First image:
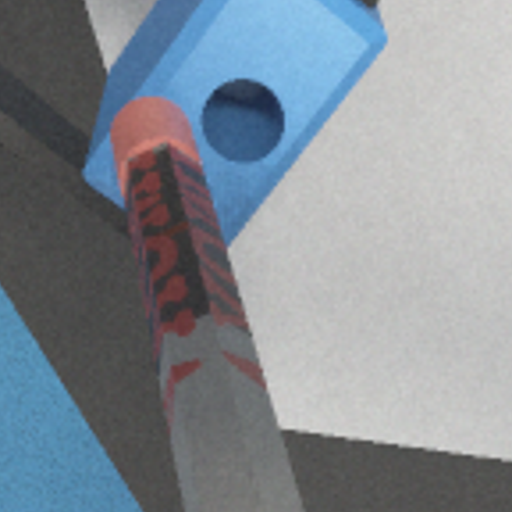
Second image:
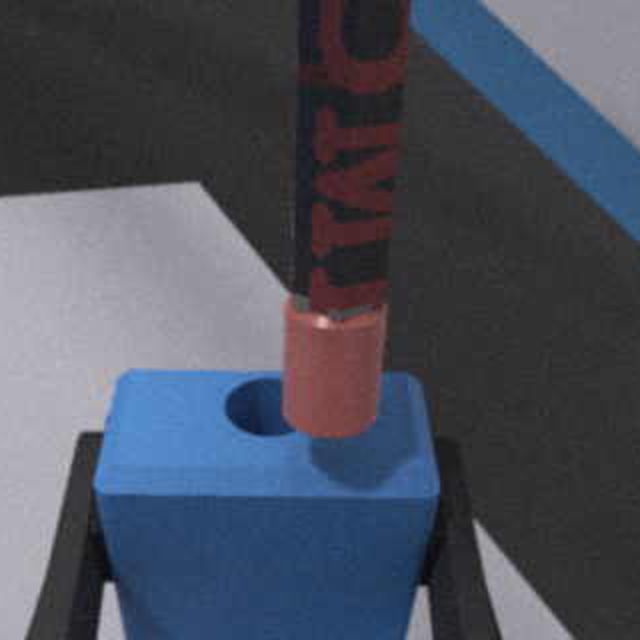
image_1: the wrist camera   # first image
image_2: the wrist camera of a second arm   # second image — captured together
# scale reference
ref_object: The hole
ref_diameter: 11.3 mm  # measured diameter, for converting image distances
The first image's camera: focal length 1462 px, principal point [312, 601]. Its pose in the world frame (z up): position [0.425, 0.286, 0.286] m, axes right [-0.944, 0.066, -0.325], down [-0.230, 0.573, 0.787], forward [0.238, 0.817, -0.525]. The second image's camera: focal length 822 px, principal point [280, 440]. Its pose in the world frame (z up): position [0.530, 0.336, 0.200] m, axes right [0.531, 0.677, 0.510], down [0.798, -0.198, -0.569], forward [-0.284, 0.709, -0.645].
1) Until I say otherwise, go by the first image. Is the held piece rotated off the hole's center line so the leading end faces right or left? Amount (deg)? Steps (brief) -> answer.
Leading end at [150, 132]
50 mm back along its center line: [198, 330]
If it were straight, that would be at [126, 287]
The difference has a component of 74.4 px right
At about 9.7 px/mm, that's 74.4 / 9.7 = 7.7 mm
Its tail end leans asin(7.7 / 50) = 9° that way, so its leading end points left
Answer: Left, 9°
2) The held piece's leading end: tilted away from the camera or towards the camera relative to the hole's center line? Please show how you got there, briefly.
If it were straight, the held piece would be seen about 18° from end-on
It's seen about 24° from end-on
Its tail end leans 24 - 18 = 6° away from the camera, so its leading end points towards the camera
Answer: Towards
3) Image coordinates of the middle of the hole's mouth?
[243, 121]
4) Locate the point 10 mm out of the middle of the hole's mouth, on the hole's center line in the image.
[243, 145]
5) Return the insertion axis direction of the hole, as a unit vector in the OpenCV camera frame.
[-0.04, -0.57, 0.82]
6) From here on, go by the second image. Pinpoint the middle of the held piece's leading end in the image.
[329, 418]
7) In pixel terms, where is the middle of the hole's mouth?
[268, 406]
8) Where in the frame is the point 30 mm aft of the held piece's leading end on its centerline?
[344, 141]
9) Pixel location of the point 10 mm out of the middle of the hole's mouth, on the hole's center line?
[269, 343]
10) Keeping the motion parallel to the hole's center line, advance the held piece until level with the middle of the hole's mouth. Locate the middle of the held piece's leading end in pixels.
[325, 463]
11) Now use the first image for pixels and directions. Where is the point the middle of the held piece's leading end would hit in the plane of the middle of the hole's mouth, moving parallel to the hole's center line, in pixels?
[153, 115]
